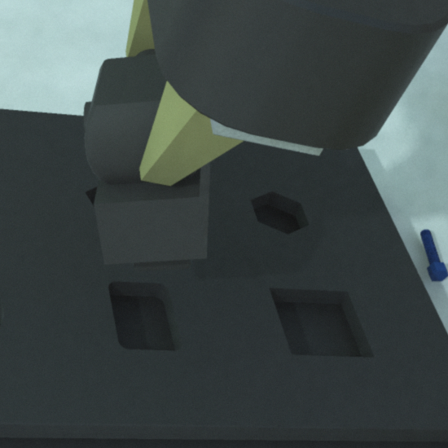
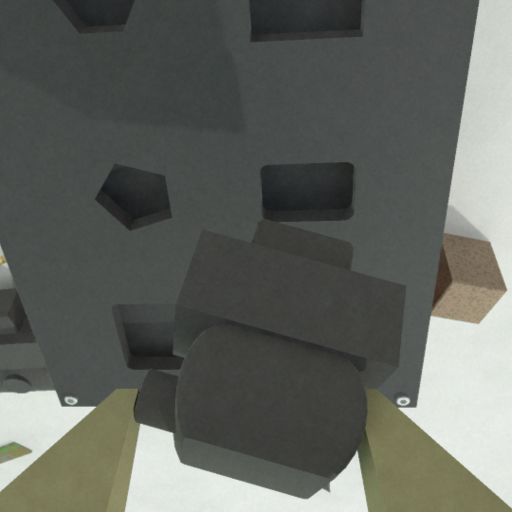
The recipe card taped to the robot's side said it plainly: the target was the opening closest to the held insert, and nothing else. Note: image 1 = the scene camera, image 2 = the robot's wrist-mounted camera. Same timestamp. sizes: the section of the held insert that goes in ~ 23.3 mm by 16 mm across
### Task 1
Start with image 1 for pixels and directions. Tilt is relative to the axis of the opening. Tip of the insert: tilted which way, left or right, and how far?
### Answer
22° to the right

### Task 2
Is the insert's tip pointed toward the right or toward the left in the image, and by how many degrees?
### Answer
Toward the right, 22°

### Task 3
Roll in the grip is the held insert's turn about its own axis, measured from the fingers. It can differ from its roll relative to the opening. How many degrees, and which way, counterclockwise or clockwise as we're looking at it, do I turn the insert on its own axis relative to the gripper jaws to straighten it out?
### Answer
7 degrees counterclockwise

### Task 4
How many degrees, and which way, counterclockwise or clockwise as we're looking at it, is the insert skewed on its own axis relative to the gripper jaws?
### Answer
7 degrees clockwise

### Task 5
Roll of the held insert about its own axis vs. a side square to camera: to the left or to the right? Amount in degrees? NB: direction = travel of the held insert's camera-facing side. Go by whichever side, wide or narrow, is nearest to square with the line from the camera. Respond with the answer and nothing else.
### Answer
left, 8°

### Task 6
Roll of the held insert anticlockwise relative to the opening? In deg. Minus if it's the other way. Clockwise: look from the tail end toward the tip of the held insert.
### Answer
-14

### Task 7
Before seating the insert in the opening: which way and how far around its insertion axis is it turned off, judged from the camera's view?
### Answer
clockwise 14°

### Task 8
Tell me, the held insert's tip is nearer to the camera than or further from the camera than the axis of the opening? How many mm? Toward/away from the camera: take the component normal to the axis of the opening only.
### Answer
further, 2.4 mm

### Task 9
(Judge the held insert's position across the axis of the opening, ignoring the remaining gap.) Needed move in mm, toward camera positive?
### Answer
2.4 mm

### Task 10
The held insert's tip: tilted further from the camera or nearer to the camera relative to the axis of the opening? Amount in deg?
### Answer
nearer, 4°

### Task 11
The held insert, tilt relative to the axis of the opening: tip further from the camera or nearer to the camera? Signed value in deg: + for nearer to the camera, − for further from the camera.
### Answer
4
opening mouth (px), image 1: [144, 315]
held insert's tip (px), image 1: [165, 246]
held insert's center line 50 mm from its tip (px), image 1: [142, 87]
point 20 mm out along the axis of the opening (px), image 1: [160, 267]
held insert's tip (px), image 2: [300, 247]
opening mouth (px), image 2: [307, 193]
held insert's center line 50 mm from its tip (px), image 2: [253, 456]
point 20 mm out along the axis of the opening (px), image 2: [310, 234]
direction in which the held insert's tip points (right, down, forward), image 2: [0.24, -0.79, 0.56]
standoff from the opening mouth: 25.8 mm
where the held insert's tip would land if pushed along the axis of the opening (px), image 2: [298, 192]
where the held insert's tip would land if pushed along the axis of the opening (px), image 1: [144, 308]

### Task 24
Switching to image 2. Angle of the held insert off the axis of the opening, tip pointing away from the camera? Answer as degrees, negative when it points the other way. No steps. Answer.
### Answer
-19

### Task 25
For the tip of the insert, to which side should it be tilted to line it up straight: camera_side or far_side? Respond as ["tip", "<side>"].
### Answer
["tip", "far_side"]
